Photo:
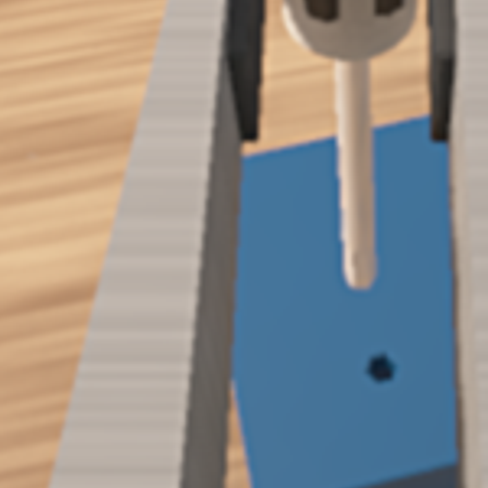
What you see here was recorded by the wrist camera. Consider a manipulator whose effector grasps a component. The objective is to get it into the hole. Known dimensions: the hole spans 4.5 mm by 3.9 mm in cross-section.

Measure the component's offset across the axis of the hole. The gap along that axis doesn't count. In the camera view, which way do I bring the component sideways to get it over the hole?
To the right
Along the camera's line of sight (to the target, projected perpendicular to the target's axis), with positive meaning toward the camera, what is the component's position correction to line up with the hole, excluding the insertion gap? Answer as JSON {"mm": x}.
{"mm": -4}
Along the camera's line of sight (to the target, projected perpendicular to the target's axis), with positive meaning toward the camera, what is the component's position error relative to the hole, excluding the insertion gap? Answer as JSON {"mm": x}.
{"mm": 4}
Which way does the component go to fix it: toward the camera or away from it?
Away from the camera, 4 mm.
